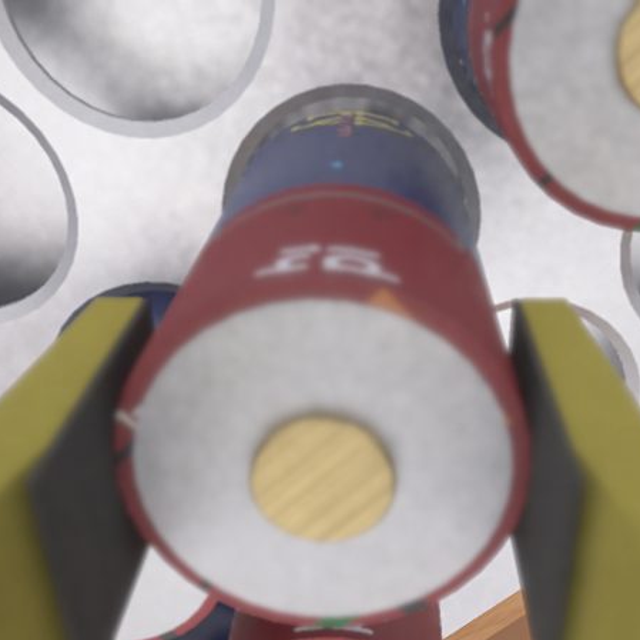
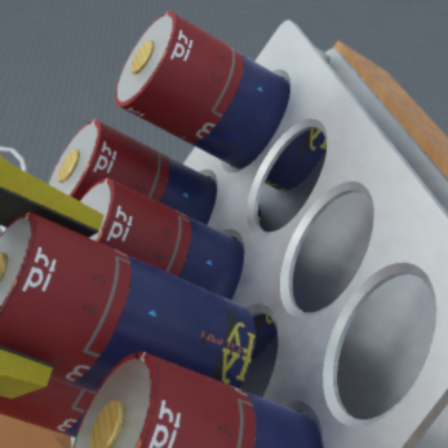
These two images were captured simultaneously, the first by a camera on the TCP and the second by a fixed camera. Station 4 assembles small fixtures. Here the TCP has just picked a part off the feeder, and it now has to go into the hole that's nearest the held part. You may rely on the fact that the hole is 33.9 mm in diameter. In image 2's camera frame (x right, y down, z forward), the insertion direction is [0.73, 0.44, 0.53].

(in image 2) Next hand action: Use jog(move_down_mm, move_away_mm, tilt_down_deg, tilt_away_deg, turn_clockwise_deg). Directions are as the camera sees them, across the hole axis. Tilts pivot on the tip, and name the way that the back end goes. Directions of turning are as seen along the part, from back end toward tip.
jog(0.0, -0.1, 0, 0, 0)
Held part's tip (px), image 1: x=350, y=233
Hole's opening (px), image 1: x=351, y=222
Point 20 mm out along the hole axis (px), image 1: x=346, y=270
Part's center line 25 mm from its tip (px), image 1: x=342, y=301
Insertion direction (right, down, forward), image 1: [0.00, -0.52, 0.86]
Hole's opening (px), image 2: x=234, y=372
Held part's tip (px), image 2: x=217, y=365
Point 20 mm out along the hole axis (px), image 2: x=169, y=346
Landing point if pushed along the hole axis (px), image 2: x=234, y=372
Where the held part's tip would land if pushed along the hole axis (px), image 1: x=351, y=222
